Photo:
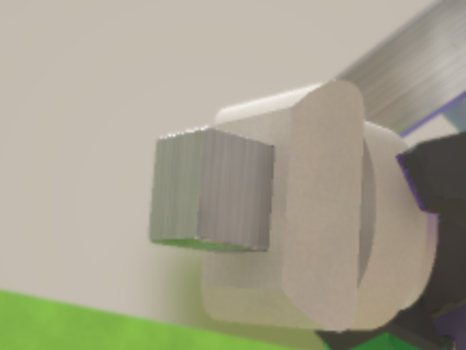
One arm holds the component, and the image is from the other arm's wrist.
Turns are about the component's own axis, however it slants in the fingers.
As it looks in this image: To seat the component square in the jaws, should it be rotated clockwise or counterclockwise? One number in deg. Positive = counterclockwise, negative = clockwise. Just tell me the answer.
+26.8
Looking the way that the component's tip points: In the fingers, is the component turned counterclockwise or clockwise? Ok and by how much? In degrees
26.8 deg counterclockwise
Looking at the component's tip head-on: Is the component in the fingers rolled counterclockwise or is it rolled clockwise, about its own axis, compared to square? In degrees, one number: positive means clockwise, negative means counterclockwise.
+26.8
